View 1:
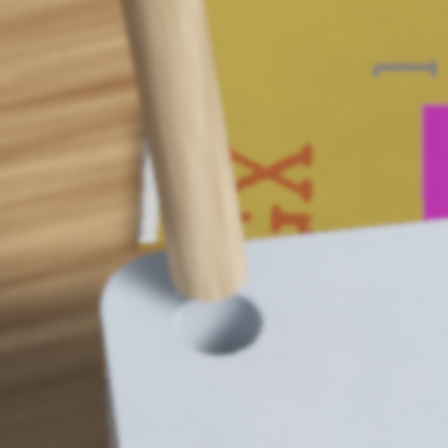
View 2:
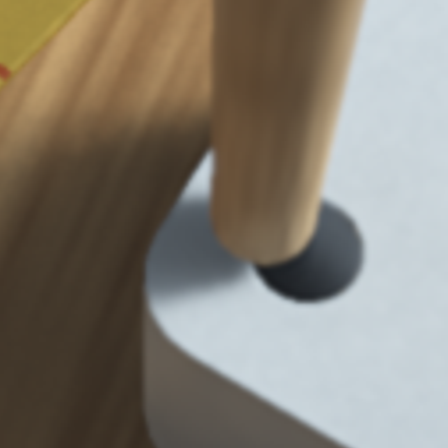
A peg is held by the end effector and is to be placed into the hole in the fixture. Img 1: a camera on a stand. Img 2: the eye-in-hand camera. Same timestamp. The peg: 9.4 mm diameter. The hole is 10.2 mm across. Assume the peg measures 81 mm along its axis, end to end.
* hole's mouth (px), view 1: (219, 321)
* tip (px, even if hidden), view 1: (210, 275)
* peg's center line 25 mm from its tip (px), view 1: (187, 144)
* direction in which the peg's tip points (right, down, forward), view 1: [0.08, 0.71, 0.70]
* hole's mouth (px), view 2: (304, 249)
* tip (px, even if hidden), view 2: (262, 215)
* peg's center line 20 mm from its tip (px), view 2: (271, 142)
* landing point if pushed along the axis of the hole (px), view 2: (259, 230)
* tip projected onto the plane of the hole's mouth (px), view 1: (210, 295)
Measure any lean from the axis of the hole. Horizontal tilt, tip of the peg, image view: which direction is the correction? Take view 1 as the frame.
Left
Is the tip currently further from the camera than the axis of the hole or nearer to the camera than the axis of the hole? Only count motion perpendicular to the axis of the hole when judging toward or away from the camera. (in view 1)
further
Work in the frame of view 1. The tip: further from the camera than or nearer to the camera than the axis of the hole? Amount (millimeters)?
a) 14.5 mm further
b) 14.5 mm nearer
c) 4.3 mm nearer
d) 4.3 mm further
d
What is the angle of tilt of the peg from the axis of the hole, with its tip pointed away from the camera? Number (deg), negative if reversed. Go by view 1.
1.6
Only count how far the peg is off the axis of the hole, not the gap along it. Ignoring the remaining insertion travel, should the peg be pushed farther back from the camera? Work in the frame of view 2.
No.
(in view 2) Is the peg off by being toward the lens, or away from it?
Away from the lens, 0.8 mm.
